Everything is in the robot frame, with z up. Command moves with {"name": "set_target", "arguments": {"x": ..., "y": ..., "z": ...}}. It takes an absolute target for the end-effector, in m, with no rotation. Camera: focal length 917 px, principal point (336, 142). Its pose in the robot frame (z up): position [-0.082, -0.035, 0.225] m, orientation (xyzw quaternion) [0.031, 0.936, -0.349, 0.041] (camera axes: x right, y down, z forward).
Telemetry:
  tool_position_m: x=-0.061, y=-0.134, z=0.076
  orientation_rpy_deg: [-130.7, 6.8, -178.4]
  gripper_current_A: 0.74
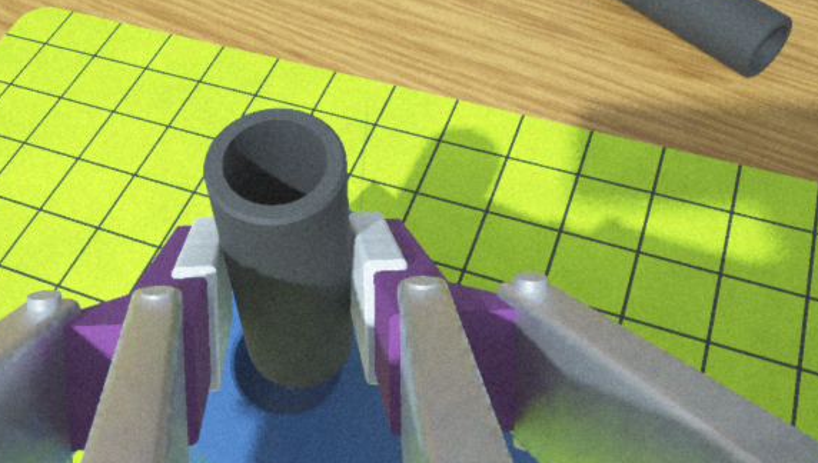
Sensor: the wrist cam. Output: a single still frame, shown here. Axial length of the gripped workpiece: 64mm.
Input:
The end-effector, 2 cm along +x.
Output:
{"name": "set_target", "arguments": {"x": -0.041, "y": -0.134, "z": 0.076}}
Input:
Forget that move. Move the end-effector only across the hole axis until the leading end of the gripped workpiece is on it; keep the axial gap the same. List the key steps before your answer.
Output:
Now at x=-0.061, y=-0.134, z=0.076
Move by x=0.003, y=-0.001, z=0.000
x: -0.061 + 0.003 = -0.058
y: -0.134 - 0.001 = -0.135
z: 0.076 + 0.000 = 0.076
So: {"name": "set_target", "arguments": {"x": -0.058, "y": -0.135, "z": 0.076}}
